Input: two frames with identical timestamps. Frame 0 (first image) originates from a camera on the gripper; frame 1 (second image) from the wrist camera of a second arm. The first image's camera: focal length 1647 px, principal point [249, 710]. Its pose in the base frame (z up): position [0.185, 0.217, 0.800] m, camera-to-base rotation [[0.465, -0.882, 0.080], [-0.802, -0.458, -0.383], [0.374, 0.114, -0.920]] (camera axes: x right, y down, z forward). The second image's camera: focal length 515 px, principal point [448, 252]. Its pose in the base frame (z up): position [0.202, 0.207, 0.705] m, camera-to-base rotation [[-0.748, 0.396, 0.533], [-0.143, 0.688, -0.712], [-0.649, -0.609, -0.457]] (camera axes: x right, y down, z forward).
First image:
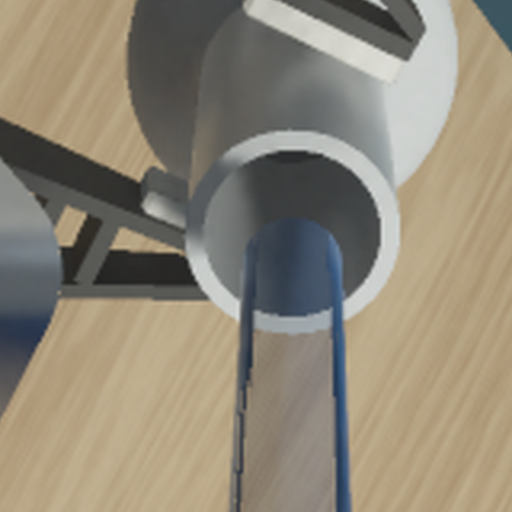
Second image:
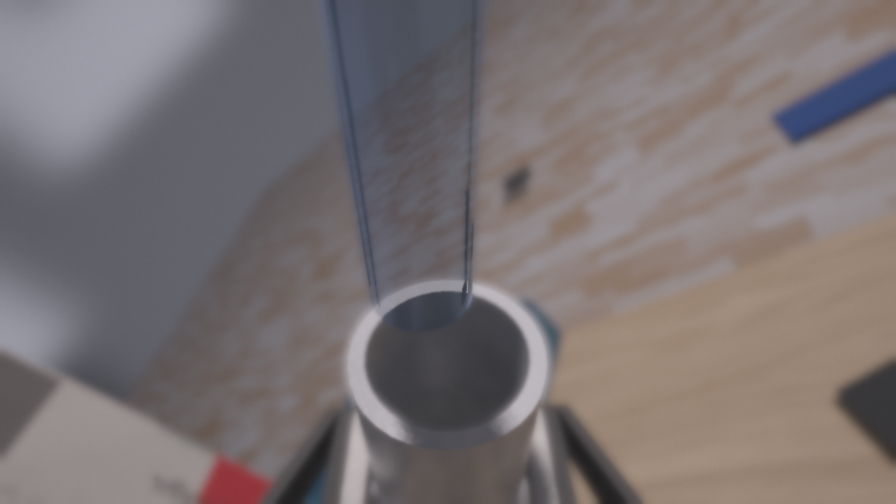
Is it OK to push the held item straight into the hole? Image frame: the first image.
Yes. It's lined up and straight, so push it straight in.
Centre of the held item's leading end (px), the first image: [292, 264]
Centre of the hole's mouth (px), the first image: [292, 236]
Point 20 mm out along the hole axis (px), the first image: [292, 367]
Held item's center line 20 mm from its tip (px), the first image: [290, 410]
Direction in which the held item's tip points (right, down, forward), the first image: [0.02, -0.66, 0.75]
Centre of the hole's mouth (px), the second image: [447, 352]
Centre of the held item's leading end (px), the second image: [421, 290]
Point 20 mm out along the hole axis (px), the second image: [444, 142]
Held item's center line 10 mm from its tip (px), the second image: [414, 171]
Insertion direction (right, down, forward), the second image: [0.01, 0.72, 0.69]
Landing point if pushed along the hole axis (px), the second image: [426, 362]
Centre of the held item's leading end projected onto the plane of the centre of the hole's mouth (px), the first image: [292, 212]
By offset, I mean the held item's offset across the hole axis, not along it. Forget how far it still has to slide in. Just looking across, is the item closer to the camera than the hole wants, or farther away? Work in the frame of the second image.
closer
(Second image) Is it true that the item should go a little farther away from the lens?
Yes
